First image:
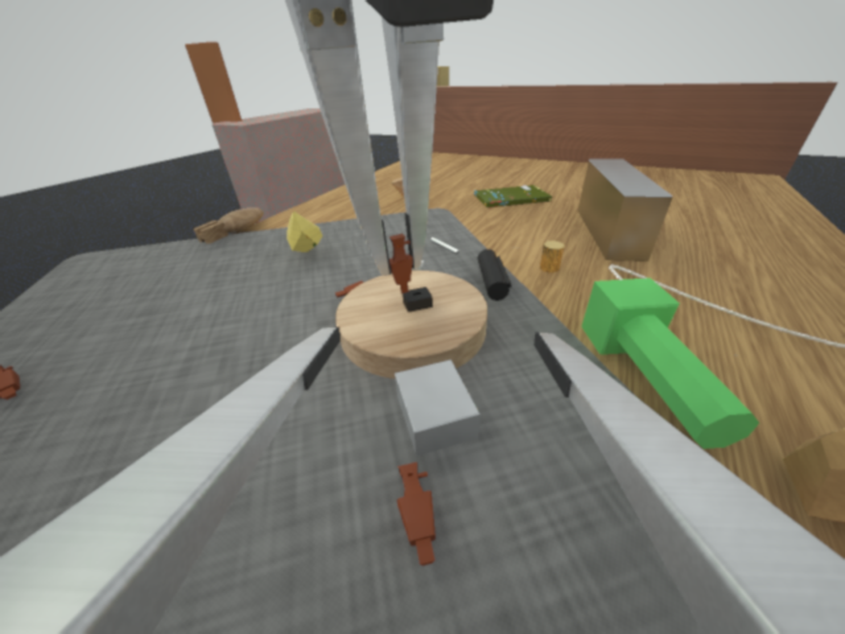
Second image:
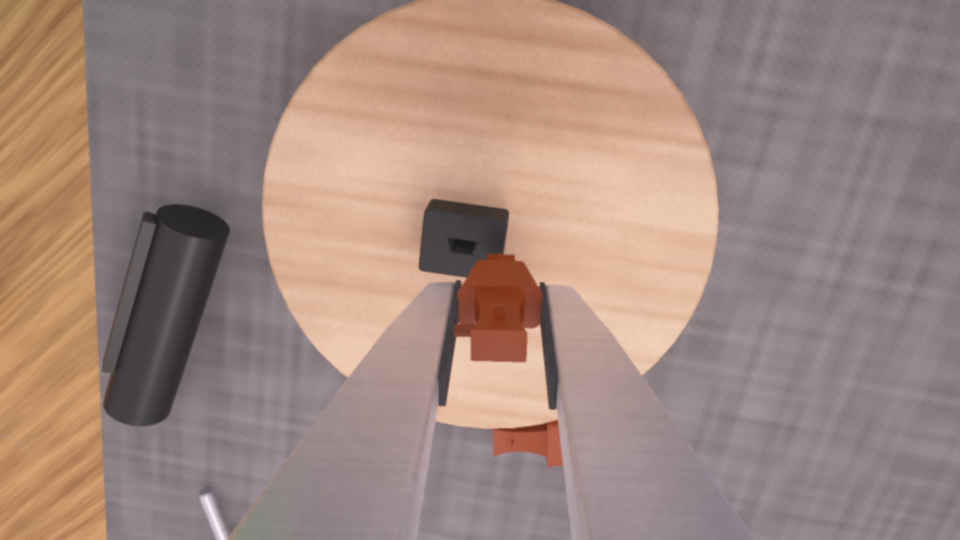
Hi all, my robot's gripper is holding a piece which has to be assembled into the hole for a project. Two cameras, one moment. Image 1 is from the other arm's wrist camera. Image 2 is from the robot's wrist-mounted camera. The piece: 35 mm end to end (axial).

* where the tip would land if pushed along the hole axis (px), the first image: (404, 295)
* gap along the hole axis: 2.5 mm
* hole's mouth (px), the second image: (462, 246)
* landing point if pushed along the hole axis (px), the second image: (501, 254)
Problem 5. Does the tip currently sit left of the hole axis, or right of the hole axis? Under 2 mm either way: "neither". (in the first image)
left
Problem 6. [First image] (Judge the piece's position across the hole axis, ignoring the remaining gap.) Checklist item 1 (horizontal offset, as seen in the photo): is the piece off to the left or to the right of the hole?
Left
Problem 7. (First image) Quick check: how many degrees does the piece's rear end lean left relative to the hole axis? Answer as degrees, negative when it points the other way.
2
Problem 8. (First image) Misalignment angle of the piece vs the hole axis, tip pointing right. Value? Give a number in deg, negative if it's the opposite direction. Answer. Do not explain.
2
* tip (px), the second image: (500, 259)
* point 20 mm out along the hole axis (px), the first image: (415, 263)
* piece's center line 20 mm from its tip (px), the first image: (400, 261)
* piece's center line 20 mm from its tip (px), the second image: (499, 302)
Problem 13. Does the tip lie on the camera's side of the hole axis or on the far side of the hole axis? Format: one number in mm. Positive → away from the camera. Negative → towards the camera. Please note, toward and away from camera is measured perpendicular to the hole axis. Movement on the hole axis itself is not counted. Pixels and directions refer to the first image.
-1.3
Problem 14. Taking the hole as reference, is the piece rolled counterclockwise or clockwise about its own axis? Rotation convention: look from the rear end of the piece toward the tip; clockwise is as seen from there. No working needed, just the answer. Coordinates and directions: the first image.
counterclockwise
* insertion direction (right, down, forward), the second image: [0.07, -0.35, 0.93]
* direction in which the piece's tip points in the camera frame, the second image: [0.03, -0.36, 0.93]
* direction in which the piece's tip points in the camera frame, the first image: [0.07, 0.79, 0.60]
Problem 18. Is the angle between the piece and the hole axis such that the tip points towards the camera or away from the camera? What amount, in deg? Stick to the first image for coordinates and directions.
0°
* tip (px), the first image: (404, 291)
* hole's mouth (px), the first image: (417, 293)
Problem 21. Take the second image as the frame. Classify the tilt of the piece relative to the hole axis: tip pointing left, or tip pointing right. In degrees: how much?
2° left
